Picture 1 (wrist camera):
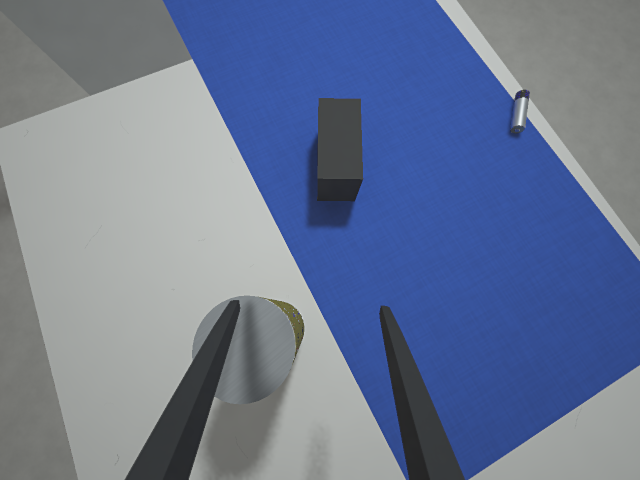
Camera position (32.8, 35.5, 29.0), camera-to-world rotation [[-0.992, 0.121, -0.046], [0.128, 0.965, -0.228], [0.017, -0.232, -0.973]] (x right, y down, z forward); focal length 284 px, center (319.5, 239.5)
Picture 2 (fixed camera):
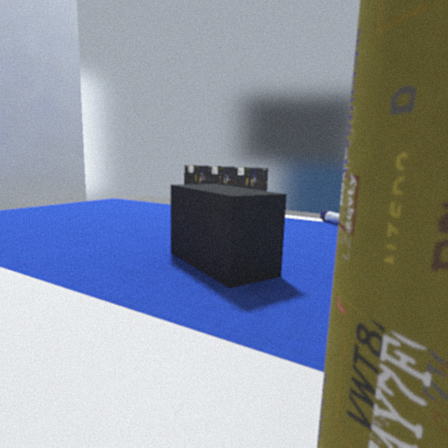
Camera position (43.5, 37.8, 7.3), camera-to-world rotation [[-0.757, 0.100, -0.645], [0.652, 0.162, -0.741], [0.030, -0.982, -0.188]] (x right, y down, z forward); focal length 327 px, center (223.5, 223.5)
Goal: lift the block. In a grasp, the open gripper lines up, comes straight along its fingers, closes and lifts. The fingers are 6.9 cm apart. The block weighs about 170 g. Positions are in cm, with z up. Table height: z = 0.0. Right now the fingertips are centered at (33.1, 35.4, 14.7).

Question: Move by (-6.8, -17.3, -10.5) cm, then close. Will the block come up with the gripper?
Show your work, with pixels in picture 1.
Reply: Open fingertips: (323, 120) and (392, 123)
Their height above the table: 4.2 cm
Way in: a finger hits the block at (320, 127).
Answer: No.

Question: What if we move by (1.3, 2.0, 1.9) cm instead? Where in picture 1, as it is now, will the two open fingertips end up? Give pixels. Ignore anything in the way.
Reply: (198, 358) and (368, 364)

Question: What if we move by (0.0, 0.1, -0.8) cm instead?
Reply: (243, 307) and (377, 312)

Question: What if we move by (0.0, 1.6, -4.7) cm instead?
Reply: (260, 330) and (368, 334)

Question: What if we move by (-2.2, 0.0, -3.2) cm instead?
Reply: (290, 299) and (404, 304)

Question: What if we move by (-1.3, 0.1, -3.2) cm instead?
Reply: (274, 304) and (388, 308)

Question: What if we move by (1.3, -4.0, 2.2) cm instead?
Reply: (191, 216) and (346, 222)

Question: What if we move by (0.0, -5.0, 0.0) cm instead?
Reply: (233, 207) and (363, 213)

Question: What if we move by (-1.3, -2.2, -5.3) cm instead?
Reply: (276, 269) and (376, 273)
